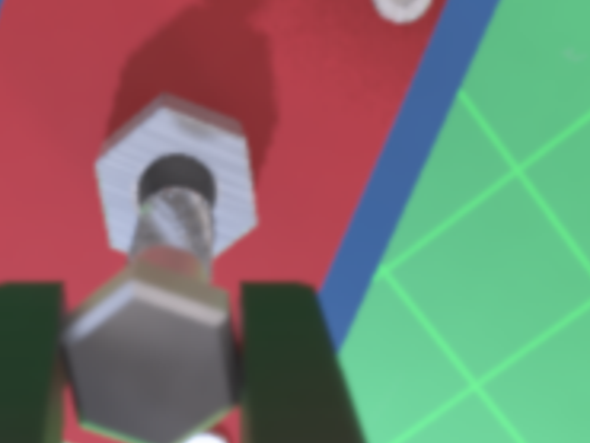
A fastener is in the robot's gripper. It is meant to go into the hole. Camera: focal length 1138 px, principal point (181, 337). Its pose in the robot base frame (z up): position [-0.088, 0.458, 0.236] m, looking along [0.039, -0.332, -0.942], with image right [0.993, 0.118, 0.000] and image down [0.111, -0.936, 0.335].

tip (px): (176, 224)
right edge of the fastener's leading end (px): (214, 224)
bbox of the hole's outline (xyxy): [136, 154, 217, 234]
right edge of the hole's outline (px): (217, 194)
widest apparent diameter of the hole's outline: 81 px
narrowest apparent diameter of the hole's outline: 79 px
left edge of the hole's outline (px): (136, 194)
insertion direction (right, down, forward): [0.00, -0.33, 0.94]
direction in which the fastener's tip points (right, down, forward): [0.05, -0.40, 0.92]
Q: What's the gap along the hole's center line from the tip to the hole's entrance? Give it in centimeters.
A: Can't tell exactly when looking along the axis: roughly 0.70 to 2.10 cm. A side view would settle it.
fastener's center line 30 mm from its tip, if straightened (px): (174, 318)
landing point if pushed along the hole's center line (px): (177, 197)
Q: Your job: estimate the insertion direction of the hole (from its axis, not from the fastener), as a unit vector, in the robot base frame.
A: [0.00, 0.00, -1.00]
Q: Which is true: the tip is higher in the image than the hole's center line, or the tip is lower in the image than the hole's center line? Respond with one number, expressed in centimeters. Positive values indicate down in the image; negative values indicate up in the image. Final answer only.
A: +0.04
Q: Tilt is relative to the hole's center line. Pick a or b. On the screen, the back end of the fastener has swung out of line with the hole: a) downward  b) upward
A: a
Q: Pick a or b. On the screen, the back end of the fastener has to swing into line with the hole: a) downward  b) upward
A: b
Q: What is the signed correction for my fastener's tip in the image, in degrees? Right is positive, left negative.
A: -3°
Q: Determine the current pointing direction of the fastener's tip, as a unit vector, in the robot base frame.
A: [0.04, 0.08, -1.00]
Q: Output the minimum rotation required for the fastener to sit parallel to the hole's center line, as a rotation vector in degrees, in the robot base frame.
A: [-4, 2, 0]
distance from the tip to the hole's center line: 0.04 cm
